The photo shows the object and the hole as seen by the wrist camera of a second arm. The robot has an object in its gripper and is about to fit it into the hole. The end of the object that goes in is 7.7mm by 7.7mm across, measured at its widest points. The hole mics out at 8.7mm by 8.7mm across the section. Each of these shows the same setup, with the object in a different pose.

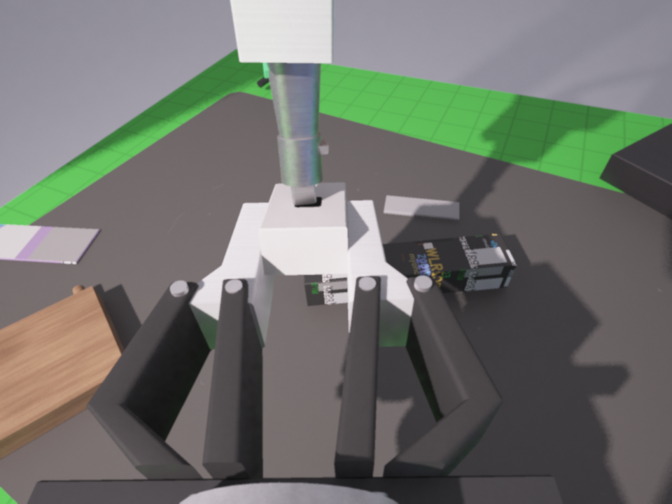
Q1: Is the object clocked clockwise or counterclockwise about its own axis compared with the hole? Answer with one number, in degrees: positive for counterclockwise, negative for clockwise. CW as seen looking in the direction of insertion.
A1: 11
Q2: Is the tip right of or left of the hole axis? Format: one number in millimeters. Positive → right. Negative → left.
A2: -1.6
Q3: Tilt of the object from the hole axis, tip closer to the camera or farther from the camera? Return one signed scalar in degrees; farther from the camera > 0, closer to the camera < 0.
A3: 0
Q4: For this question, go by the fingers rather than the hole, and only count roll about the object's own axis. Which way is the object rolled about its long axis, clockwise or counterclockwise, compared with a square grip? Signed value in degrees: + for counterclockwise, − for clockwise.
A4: 12

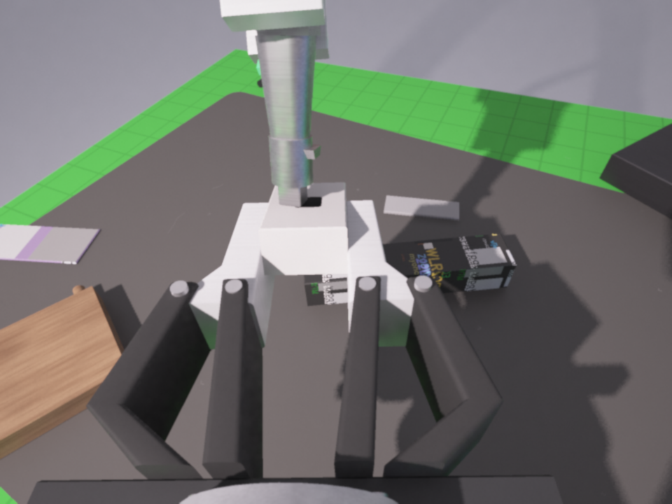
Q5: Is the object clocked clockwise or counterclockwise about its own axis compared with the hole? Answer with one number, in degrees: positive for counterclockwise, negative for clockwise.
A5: -16
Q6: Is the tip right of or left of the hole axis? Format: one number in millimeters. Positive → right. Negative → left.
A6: -5.0
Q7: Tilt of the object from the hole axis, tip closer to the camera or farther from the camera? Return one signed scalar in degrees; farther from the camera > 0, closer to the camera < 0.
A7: -1
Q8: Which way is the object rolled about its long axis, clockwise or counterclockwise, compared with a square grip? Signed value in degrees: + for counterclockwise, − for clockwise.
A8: -14

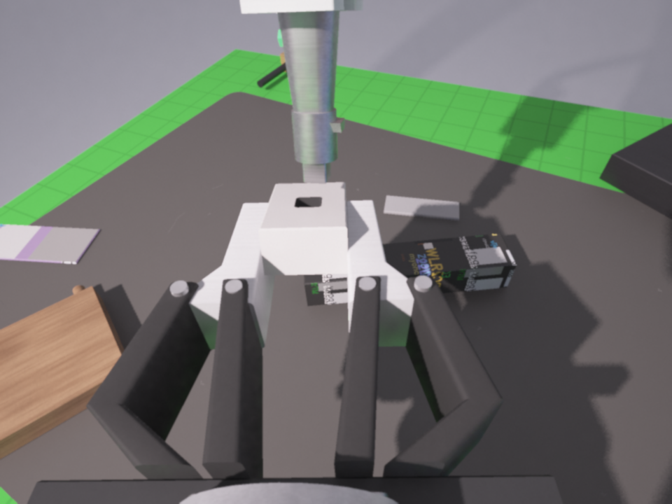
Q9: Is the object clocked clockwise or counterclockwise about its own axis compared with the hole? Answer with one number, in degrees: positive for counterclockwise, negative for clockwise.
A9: -11
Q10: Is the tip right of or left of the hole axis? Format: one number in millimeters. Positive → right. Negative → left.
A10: 3.4
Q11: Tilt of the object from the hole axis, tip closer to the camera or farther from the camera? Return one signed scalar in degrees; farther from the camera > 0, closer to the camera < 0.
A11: 0

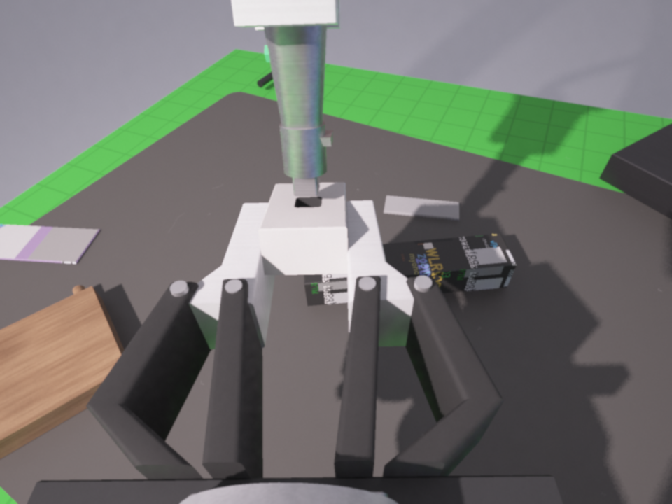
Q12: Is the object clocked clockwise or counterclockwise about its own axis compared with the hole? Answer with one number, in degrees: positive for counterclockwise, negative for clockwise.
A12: -4
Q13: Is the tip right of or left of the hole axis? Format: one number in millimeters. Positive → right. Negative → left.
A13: -0.2
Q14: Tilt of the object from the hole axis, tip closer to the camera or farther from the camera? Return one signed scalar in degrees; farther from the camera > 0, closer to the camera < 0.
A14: 2

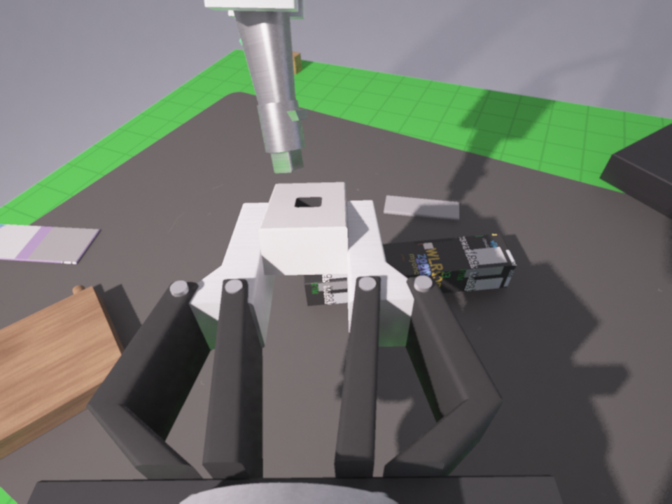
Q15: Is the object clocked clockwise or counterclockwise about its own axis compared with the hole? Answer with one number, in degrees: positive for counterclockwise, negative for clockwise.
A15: -27
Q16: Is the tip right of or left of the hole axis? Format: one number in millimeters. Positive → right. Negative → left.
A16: -5.6
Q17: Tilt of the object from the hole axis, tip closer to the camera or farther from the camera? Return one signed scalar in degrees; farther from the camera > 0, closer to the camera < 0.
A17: -10

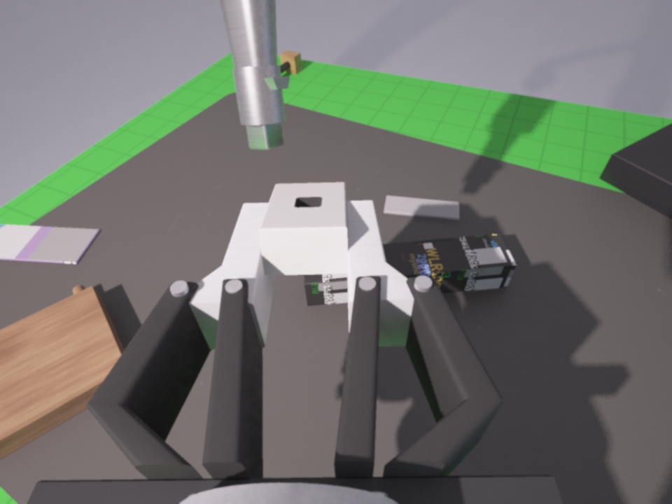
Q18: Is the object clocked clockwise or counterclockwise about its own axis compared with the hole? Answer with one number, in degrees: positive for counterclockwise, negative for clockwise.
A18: -32
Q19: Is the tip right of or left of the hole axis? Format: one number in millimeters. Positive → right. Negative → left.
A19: -11.5
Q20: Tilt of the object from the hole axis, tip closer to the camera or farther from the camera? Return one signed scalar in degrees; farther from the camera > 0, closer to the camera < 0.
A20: -7

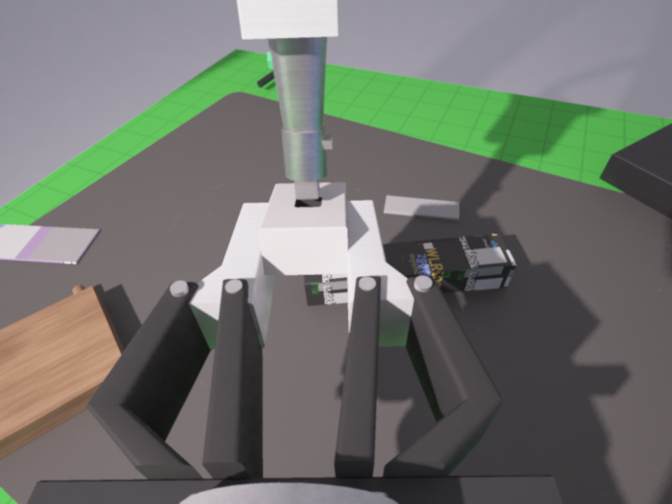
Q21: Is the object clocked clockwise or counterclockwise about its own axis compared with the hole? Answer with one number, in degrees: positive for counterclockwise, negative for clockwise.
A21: 0
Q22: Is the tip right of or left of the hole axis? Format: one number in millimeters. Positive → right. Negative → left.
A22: 0.0
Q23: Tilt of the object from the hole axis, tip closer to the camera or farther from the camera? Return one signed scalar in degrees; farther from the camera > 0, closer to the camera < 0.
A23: 0
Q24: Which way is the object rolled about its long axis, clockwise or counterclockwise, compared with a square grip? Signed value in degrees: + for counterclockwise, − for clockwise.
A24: 0
